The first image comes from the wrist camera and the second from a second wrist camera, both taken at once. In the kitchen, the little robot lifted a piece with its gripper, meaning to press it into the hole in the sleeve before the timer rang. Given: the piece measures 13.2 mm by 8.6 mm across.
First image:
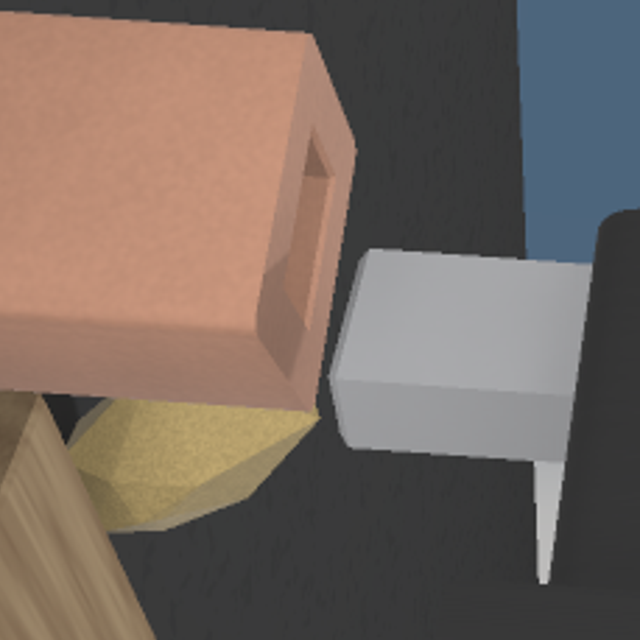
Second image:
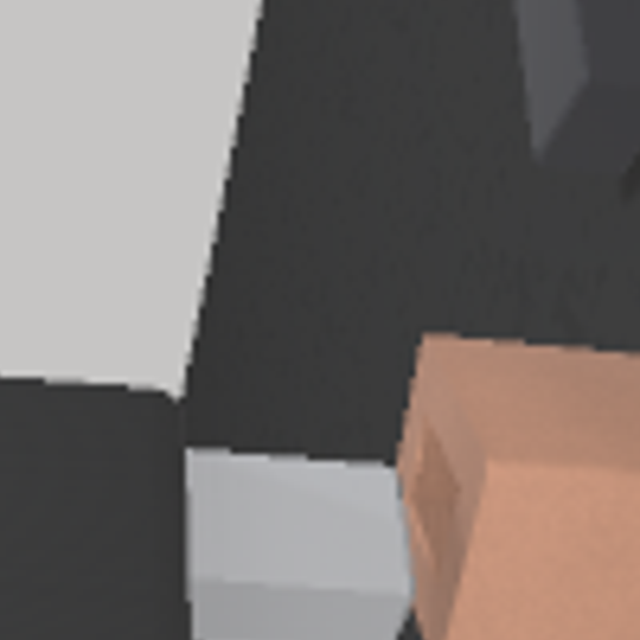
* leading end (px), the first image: (349, 346)
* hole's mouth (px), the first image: (310, 228)
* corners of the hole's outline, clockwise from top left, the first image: (312, 129), (334, 178), (309, 325), (285, 284)
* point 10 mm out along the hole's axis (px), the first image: (434, 237)
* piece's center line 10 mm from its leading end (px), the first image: (477, 355)
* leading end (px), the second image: (397, 561)
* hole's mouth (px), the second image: (431, 495)
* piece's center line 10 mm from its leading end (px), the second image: (279, 552)
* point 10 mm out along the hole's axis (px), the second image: (321, 487)
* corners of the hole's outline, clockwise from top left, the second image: (425, 416), (457, 490), (436, 579), (407, 500)
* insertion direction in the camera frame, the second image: [1.00, 0.07, 0.00]
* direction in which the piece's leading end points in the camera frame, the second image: [1.00, 0.08, 0.00]
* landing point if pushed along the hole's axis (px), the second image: (453, 565)
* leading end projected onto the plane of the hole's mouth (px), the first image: (288, 342)
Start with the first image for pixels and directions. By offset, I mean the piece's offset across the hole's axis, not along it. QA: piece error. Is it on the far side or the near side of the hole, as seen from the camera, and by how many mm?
Near side, 4.4 mm
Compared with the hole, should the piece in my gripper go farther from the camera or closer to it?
It should go farther from the camera.
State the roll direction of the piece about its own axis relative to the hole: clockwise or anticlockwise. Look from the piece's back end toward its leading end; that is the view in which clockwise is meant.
clockwise
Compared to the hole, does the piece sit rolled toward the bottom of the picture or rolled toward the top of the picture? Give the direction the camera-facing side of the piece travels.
up
